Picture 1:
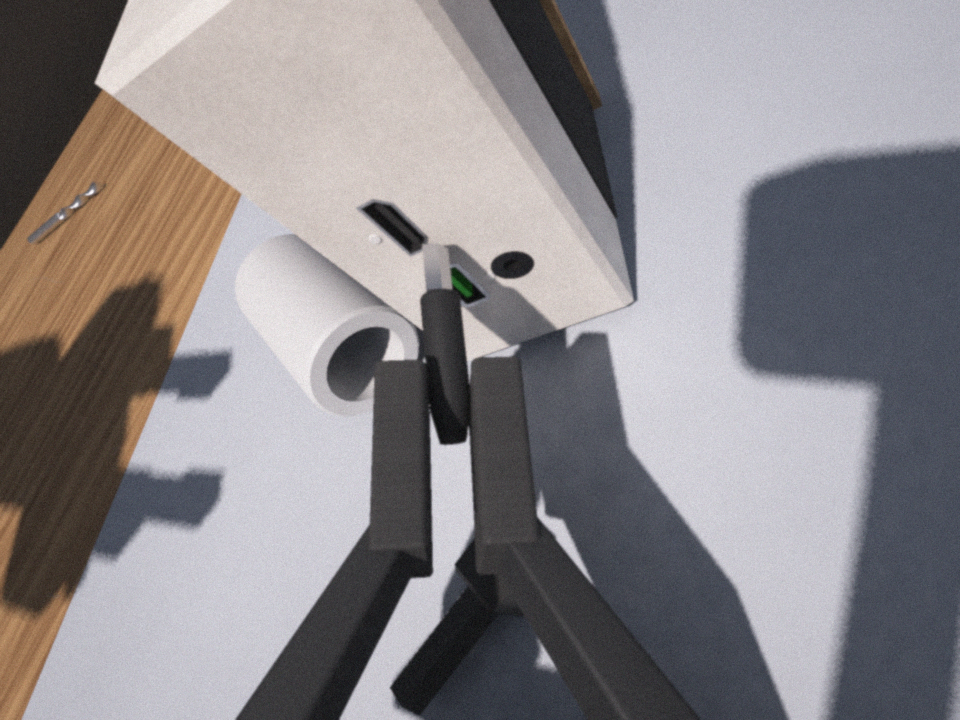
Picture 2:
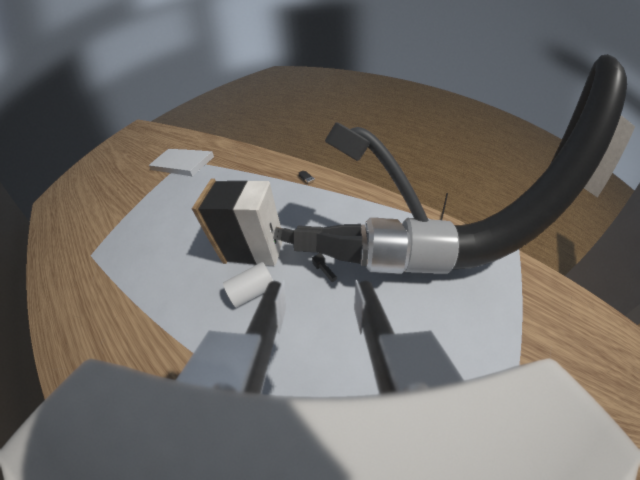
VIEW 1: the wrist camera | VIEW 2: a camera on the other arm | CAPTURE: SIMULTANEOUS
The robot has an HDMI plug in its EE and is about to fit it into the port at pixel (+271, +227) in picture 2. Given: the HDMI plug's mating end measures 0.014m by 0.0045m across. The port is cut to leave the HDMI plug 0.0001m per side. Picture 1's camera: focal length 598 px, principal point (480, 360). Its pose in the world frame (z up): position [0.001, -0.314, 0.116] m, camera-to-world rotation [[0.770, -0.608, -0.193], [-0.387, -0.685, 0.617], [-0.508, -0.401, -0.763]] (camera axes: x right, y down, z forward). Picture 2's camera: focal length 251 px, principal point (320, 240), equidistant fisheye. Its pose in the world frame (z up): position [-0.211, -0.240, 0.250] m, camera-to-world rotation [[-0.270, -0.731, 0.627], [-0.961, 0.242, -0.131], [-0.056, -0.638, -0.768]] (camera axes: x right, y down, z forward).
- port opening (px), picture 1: (397, 227)
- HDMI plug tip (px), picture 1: (435, 260)
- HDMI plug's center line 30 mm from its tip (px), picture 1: (451, 418)
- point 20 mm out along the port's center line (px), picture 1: (396, 322)
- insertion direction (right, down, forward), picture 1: [-0.06, -0.87, 0.49]
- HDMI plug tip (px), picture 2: (274, 232)
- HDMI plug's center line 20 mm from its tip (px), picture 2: (291, 236)
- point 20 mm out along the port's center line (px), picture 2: (288, 228)
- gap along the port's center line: 1.7 mm
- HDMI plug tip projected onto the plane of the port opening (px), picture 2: (273, 232)
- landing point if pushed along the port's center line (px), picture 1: (435, 253)

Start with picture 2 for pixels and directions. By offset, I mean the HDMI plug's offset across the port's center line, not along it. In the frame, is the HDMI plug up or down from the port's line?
It's down from the line in the frame.

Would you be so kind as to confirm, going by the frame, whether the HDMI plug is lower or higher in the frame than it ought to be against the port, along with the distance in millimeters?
Lower, 5.1 mm

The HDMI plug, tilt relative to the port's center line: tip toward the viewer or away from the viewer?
toward

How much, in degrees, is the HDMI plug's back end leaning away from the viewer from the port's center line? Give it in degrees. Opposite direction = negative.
7

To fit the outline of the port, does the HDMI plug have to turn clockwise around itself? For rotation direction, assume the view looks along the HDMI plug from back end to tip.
no

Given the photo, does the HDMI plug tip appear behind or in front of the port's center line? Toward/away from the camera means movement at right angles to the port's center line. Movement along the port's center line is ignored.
behind

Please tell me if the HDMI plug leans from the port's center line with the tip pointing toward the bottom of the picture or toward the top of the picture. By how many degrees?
up, 12°

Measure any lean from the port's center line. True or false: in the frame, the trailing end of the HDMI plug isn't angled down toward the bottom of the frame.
False

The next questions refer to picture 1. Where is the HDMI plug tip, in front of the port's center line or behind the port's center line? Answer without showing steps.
behind

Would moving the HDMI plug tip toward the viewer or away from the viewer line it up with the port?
toward
